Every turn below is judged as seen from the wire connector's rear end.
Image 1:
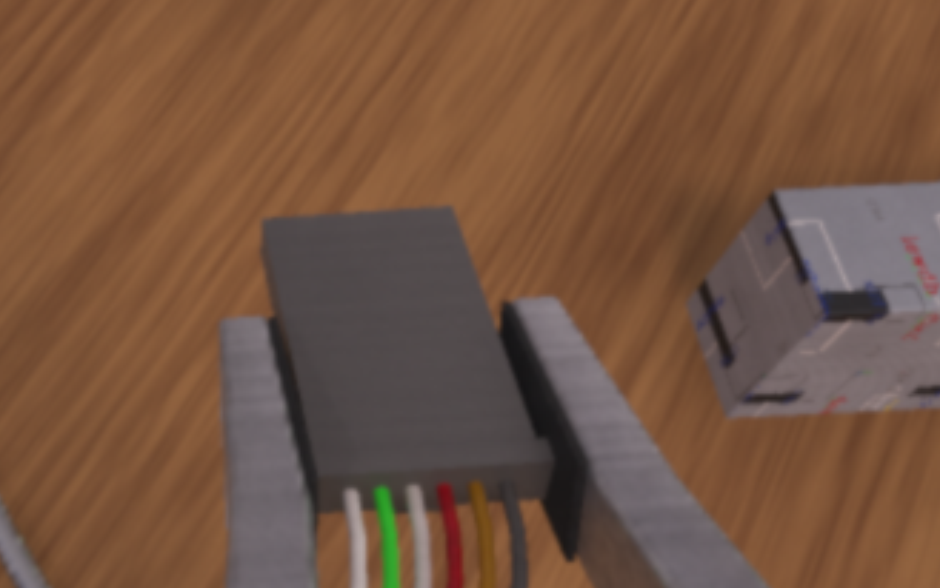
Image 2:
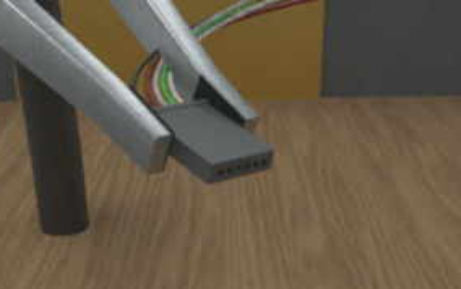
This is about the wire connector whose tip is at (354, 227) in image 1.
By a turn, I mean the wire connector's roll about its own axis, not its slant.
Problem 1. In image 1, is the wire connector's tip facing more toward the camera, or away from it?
away
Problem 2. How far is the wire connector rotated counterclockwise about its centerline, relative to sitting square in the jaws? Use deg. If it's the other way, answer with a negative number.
0
